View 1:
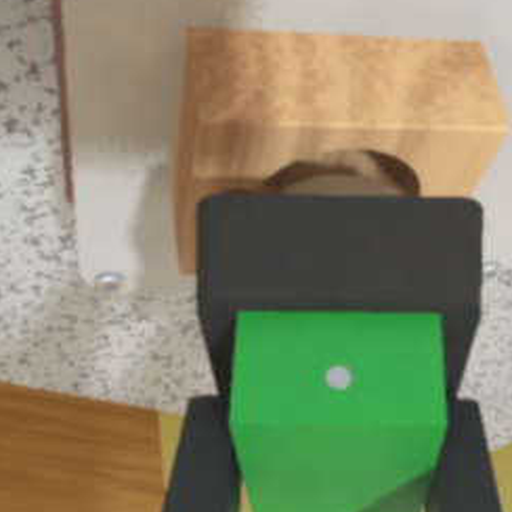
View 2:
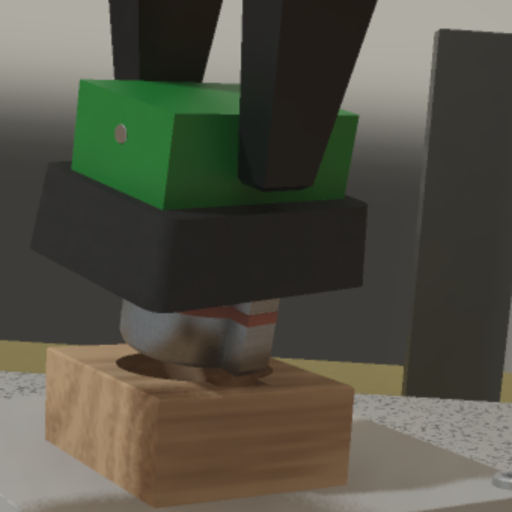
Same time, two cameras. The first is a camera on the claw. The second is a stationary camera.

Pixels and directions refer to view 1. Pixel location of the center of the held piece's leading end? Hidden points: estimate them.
(338, 225)
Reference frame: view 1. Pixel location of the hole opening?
(334, 207)
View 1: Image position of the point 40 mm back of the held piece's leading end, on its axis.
(336, 487)
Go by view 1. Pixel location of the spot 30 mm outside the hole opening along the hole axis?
(374, 390)
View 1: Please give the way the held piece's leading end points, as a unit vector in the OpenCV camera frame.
[0.01, -0.87, 0.49]
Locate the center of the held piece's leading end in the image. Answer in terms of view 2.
(190, 342)
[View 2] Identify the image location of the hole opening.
(194, 365)
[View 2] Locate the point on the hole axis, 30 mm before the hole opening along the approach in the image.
(203, 183)
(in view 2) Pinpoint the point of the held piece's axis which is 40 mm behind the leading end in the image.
(224, 98)
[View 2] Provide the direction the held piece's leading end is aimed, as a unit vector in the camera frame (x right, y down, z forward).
[-0.16, 0.90, 0.40]
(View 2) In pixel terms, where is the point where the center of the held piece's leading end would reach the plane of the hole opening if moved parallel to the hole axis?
(189, 366)
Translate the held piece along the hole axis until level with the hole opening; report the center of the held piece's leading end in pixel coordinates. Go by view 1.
(333, 202)
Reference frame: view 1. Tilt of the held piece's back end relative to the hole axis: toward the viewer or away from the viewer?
toward
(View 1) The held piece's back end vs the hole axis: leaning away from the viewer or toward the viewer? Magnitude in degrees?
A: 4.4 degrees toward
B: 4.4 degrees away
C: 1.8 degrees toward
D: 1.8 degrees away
A
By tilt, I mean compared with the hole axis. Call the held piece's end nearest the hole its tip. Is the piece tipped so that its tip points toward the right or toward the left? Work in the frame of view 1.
Its tip points toward the right.
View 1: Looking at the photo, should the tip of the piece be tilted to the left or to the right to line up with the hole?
To the left.
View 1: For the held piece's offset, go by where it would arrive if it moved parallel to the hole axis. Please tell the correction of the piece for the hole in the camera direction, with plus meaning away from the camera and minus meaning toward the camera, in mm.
+1.3 mm
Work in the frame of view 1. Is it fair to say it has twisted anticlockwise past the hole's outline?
Yes
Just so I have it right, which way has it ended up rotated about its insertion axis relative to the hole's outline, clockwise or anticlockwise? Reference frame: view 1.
Anticlockwise
